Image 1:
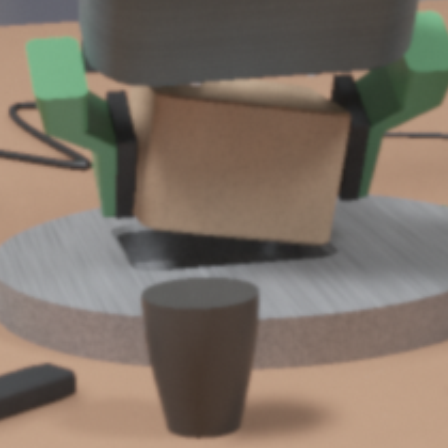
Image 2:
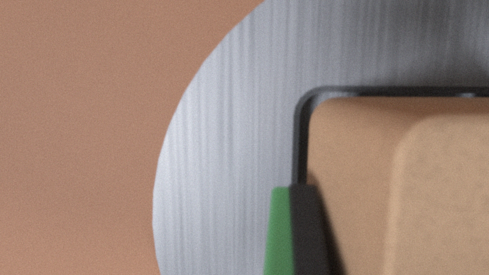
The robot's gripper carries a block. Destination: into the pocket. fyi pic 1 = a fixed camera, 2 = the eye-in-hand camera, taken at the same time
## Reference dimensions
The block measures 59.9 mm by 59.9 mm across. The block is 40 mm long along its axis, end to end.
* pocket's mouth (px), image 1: (220,240)
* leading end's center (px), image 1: (219,217)
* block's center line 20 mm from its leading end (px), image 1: (229,154)
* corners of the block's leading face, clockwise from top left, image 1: (117,189), (287,207), (329,246), (143,228)
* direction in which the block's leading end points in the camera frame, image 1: [-0.12, 0.92, 0.36]
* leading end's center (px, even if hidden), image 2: (412,208)
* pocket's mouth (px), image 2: (401,197)
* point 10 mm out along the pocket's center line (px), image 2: (416,211)
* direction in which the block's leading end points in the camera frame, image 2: [-0.12, -0.18, 0.98]
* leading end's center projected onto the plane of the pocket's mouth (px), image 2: (401,198)
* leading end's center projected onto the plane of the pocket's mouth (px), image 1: (220,240)
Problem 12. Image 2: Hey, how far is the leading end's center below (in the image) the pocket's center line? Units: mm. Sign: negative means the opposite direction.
0.2
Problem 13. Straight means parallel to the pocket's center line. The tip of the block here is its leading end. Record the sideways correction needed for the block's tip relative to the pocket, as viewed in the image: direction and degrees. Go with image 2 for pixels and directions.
Right, 10.2°
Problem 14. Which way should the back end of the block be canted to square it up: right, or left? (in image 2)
It should be canted left.
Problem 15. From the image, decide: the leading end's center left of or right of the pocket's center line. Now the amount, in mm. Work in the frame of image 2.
0.1 mm left
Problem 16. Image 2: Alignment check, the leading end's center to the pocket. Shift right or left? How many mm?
0.1 mm right
